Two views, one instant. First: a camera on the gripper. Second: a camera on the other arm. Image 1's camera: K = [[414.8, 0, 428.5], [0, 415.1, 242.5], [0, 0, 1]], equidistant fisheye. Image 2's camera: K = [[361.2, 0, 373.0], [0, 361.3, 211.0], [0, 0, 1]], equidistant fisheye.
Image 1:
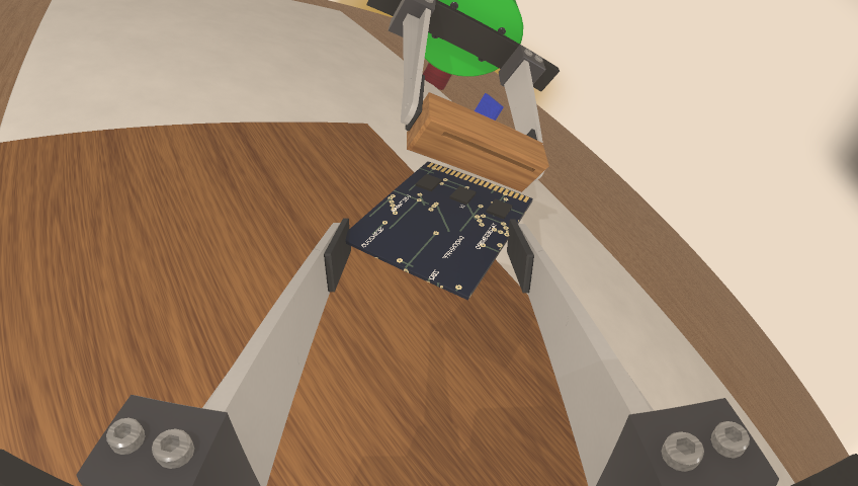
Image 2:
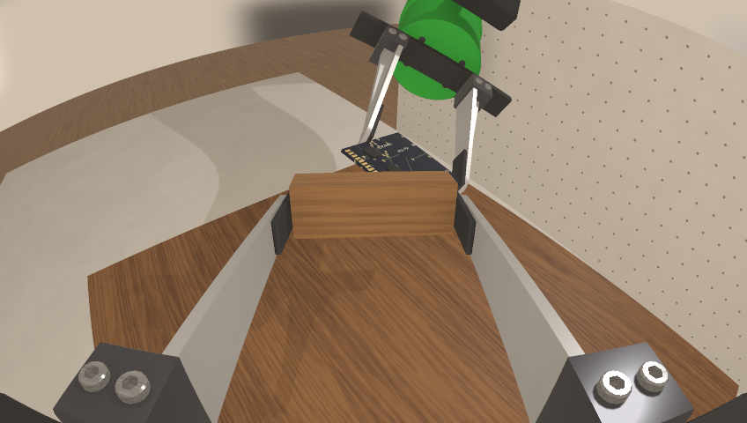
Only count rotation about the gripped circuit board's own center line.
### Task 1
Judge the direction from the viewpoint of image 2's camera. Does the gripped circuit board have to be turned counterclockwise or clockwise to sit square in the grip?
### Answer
Clockwise

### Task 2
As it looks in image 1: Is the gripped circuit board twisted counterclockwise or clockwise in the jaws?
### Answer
Clockwise

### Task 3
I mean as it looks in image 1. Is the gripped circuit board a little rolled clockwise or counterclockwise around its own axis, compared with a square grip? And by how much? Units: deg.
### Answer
Clockwise, 3°

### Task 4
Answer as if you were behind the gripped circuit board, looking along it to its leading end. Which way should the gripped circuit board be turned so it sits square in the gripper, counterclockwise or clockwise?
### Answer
Counterclockwise
